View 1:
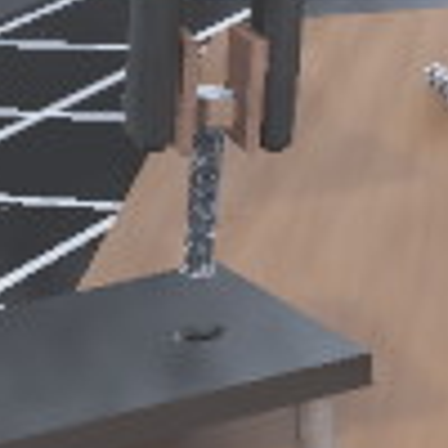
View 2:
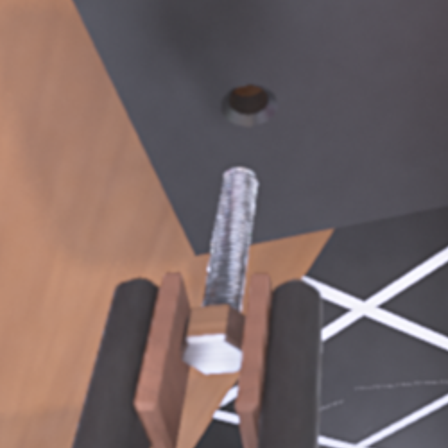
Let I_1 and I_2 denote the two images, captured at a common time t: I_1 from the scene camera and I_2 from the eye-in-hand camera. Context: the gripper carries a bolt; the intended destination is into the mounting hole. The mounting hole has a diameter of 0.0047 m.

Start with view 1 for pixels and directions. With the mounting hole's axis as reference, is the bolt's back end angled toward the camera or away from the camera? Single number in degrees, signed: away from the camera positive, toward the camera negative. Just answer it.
0

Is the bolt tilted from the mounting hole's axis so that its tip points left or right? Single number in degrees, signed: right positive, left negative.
-10

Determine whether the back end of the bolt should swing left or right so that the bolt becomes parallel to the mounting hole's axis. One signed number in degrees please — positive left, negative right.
10

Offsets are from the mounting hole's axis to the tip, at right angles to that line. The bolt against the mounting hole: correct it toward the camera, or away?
toward the camera

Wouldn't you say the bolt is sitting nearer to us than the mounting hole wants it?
No
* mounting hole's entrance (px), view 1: x=200, y=332
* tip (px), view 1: x=197, y=274
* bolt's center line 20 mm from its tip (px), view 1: x=209, y=120
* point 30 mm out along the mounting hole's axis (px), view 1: x=175, y=98
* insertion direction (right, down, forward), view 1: [0.10, 0.94, 0.32]
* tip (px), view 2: x=240, y=178
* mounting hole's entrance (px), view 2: x=249, y=105
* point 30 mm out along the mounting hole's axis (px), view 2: x=274, y=333
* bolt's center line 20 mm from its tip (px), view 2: x=218, y=325
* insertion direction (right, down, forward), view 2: [-0.17, -0.74, 0.65]
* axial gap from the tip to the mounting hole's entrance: 0.55 cm
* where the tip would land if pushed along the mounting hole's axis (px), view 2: x=237, y=145
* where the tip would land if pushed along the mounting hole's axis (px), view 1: x=201, y=315
